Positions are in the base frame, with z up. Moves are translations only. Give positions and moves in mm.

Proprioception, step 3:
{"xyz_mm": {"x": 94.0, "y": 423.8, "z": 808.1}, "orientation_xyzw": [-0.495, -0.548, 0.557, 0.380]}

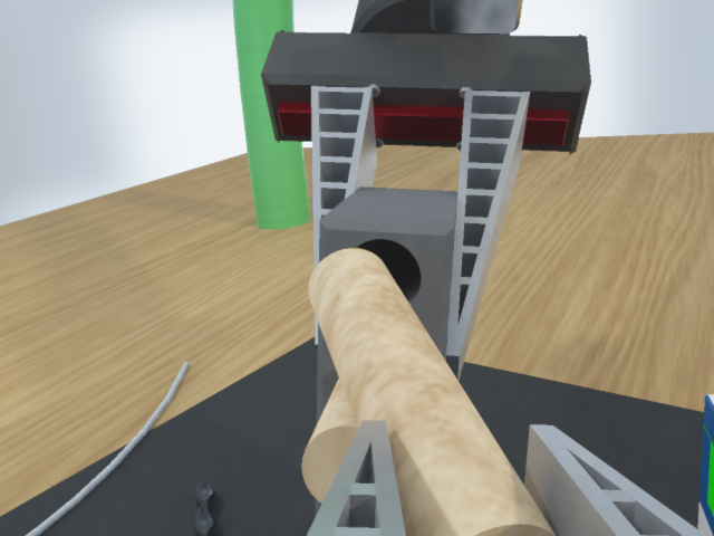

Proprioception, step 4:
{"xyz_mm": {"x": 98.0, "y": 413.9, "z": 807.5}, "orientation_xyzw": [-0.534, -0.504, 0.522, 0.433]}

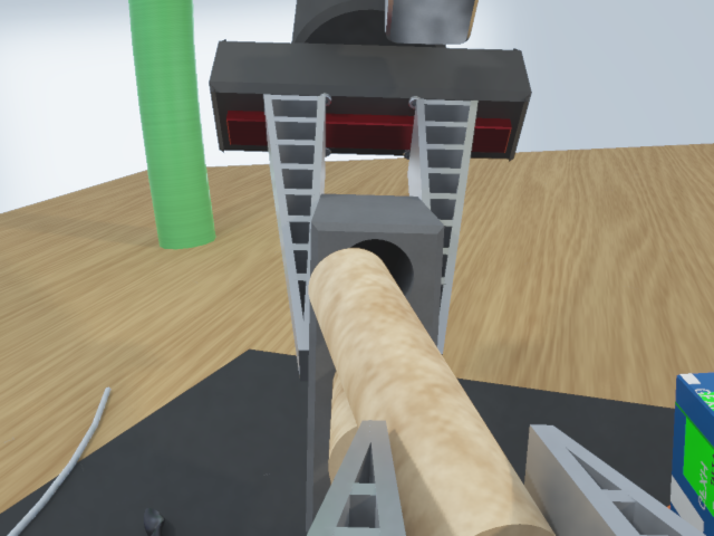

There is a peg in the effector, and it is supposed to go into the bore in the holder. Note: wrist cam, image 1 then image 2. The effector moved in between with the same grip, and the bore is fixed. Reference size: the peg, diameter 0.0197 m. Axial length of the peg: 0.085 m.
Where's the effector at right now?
{"x": 98.0, "y": 413.9, "z": 807.5}
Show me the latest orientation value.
[-0.534, -0.504, 0.522, 0.433]
